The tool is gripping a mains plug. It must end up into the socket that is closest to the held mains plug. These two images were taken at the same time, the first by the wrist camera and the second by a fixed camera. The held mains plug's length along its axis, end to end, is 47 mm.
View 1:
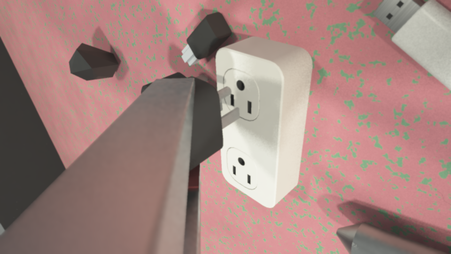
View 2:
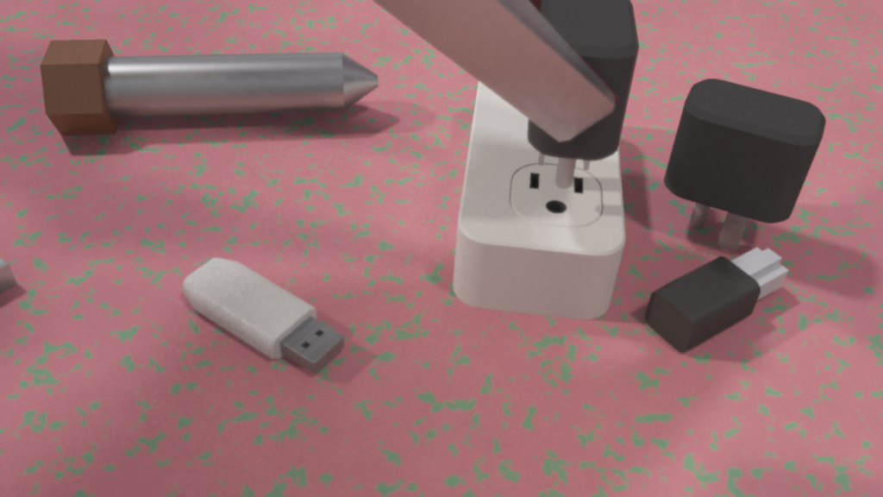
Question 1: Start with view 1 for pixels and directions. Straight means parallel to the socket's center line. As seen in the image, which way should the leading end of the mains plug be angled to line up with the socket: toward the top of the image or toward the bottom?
bottom

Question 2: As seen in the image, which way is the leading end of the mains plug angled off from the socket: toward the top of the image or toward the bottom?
top

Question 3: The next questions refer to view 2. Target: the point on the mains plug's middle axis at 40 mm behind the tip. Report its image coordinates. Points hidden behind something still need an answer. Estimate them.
[585, 39]

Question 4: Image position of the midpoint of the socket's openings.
[556, 193]

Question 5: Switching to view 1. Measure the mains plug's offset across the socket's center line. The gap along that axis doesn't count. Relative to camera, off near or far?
Far

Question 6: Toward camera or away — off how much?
0.7 mm away from the camera.

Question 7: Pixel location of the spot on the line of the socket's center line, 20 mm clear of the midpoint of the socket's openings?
[213, 109]

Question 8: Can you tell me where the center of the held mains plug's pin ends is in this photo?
[229, 100]

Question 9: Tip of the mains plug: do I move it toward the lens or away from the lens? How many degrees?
Away from the lens, 1.5°

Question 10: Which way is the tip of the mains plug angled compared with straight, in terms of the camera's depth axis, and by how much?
Toward the camera, 1.5°

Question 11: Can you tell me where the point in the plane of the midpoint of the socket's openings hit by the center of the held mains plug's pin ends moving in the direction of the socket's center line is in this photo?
[239, 94]

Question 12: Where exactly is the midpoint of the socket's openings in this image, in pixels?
[240, 95]

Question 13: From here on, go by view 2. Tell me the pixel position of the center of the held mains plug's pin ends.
[563, 172]

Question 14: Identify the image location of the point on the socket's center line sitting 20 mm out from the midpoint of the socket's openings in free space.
[566, 135]

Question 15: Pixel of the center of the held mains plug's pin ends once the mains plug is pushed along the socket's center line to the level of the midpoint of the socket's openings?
[559, 194]

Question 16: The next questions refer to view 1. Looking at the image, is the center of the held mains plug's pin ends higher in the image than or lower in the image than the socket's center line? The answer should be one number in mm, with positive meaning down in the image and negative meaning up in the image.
-0.5
